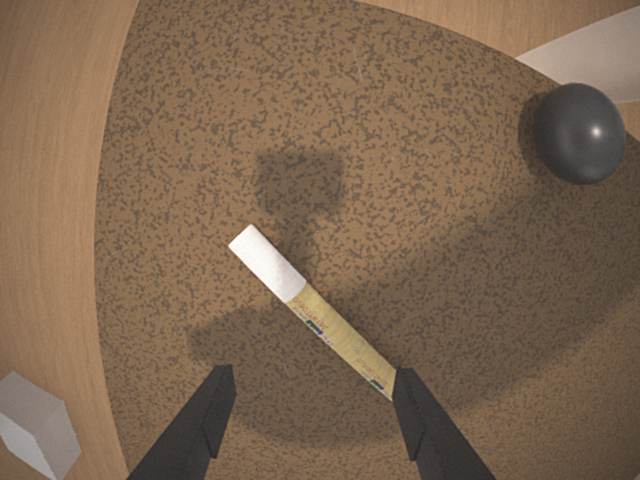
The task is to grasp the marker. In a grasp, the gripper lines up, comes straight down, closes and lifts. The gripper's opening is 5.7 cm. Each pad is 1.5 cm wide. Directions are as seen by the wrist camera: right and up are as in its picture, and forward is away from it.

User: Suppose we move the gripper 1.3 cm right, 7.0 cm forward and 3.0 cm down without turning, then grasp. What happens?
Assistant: A finger hits the marker on the way in.

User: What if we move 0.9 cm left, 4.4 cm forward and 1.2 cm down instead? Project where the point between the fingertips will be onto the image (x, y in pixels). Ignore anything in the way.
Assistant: (296, 366)

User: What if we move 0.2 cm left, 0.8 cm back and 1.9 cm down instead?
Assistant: (308, 439)

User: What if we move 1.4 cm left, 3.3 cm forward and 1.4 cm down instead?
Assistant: (285, 380)

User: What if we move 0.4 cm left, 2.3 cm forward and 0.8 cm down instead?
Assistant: (306, 377)

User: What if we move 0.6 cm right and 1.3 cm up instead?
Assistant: (330, 350)

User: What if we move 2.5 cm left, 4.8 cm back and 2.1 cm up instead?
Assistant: (185, 383)
